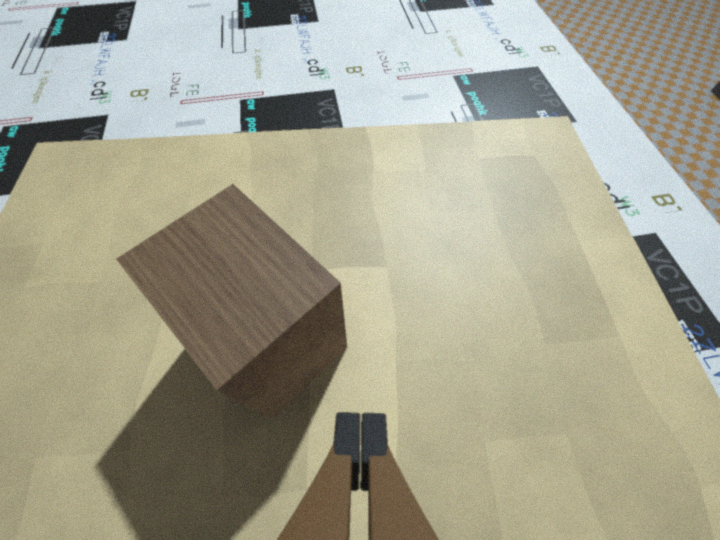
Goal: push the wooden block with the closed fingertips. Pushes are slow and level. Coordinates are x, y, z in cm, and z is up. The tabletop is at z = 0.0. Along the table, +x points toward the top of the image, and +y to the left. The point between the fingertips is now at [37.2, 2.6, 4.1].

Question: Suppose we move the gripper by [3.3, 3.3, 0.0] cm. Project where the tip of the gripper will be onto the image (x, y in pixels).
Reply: [276, 333]

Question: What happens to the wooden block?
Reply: It slides along with almost no turn.
